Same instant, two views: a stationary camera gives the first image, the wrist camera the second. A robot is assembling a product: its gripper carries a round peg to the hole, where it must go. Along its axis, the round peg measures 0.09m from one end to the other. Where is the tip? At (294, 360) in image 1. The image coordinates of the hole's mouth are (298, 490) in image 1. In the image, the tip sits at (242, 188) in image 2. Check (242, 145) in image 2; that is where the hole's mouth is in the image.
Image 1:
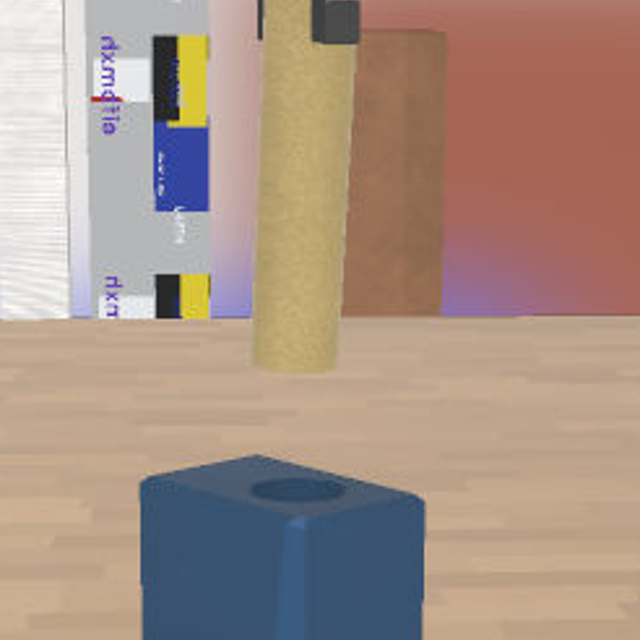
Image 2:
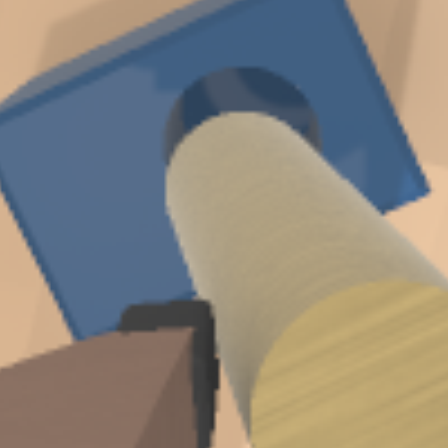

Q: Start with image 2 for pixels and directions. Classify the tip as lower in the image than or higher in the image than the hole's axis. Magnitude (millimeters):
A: 1.1 mm lower

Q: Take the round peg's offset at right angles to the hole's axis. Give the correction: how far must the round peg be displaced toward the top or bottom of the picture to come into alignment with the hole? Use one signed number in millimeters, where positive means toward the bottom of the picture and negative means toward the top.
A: -1.1 mm
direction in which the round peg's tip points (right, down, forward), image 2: [-0.07, -0.18, 0.98]
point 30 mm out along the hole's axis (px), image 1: (298, 347)
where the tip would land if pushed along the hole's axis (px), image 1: (293, 491)
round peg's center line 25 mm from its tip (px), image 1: (299, 240)
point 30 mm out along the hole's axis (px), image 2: (237, 182)
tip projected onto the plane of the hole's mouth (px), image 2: (245, 153)

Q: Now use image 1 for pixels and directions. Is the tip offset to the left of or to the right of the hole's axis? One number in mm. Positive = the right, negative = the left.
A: -0.9

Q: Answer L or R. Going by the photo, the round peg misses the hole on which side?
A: L
